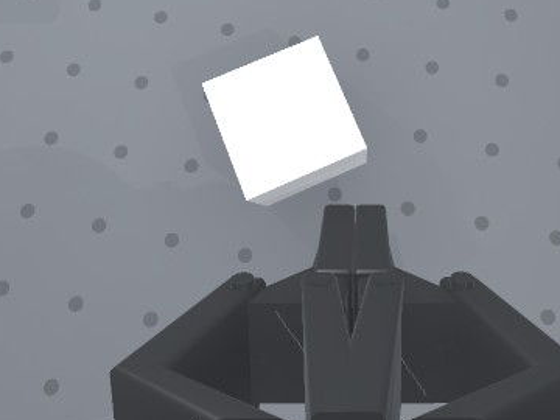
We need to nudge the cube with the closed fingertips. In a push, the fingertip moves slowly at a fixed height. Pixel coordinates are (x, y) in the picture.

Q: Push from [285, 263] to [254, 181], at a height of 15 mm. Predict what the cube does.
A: It slides, and turns clockwise by about 30° (seen from above).
